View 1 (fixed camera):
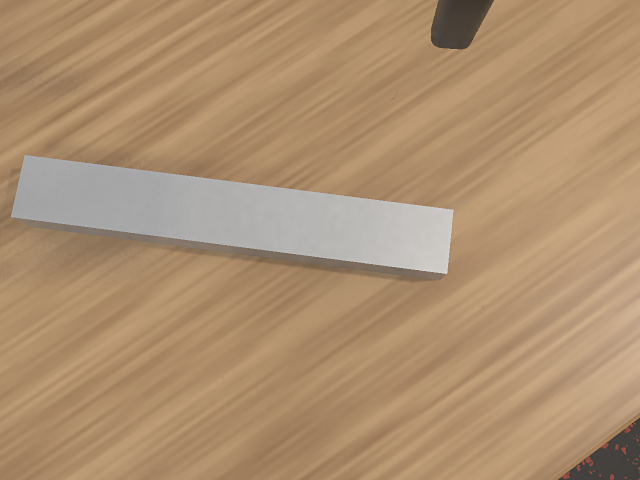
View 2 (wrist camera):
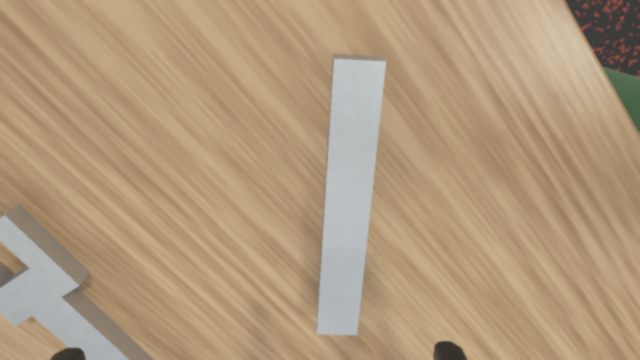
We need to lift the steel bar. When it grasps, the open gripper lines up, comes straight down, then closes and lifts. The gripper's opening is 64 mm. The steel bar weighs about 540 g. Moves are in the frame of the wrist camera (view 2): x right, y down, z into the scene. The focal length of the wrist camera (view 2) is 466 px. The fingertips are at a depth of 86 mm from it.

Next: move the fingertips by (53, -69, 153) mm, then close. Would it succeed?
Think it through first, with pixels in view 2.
Open fingertips: (340, 107) and (465, 106)
Their height above the table: 9 mm
Way in: a finger hits the steel bar at (340, 116).
Answer: No
